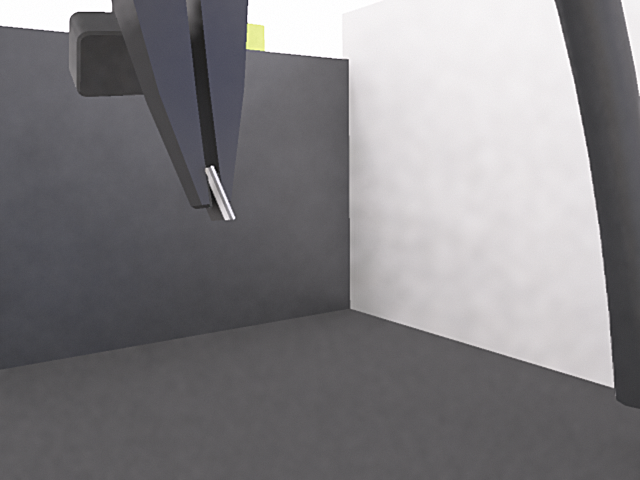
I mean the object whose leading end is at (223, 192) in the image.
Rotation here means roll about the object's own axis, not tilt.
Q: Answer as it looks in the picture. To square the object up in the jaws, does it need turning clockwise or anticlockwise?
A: clockwise
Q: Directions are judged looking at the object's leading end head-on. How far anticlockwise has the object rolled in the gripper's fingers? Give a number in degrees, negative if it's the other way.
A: 16
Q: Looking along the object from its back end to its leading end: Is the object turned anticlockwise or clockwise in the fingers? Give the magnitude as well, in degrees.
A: clockwise, 16 deg
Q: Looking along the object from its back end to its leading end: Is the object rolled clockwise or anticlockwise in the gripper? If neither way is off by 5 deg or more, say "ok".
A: clockwise
